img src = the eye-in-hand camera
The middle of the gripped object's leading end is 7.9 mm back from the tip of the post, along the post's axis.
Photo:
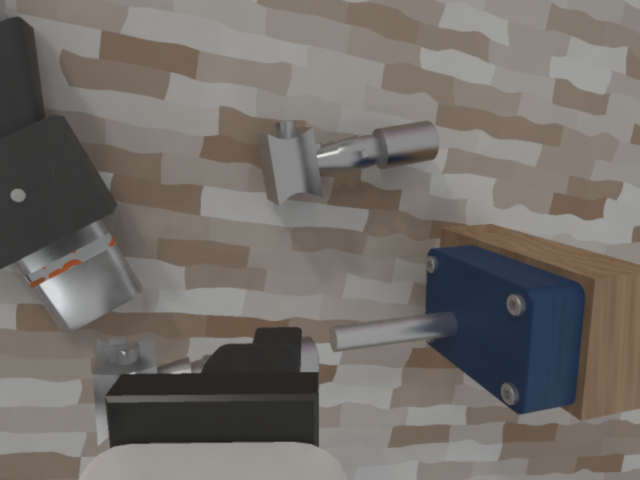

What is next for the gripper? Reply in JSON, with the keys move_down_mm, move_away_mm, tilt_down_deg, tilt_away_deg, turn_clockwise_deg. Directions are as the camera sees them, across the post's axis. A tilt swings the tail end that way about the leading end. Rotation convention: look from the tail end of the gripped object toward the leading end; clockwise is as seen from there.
{"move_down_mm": -5.4, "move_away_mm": -0.1, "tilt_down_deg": 0, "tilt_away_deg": 3, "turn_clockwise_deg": 0}

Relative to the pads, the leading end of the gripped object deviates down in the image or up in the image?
down
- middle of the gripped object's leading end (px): (311, 359)
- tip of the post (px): (333, 339)
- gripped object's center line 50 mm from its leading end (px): (146, 382)
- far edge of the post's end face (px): (329, 339)
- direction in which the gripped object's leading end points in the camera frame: [0.94, -0.05, 0.34]
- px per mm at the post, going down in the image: 3.1
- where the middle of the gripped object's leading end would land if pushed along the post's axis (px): (335, 355)
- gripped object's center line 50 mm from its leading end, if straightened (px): (146, 382)
